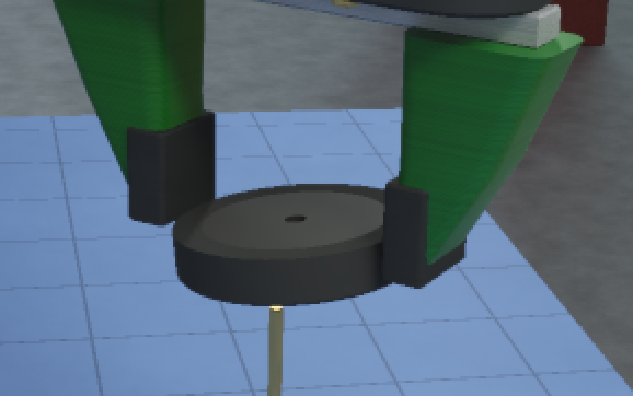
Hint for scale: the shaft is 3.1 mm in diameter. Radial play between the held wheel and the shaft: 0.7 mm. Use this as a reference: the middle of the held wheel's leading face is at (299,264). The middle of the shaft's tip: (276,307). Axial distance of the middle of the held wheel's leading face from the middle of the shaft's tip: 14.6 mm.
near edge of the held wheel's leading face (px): (298,307)
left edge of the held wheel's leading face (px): (177,273)
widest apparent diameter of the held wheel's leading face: 244 px
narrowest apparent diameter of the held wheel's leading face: 79 px
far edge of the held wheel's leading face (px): (299,227)
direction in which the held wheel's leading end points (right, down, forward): [0.05, 0.93, 0.37]
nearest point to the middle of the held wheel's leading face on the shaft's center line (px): (277,242)
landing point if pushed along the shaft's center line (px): (297,330)
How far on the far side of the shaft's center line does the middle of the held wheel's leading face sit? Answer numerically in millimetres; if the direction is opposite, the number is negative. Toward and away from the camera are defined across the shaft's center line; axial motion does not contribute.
-12
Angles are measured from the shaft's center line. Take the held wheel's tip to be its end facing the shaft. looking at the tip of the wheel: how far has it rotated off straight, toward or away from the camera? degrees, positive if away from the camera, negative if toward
-3°
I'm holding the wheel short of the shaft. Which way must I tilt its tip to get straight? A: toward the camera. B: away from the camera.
B
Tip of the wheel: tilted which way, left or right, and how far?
6° to the right
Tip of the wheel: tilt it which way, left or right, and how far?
6° to the left
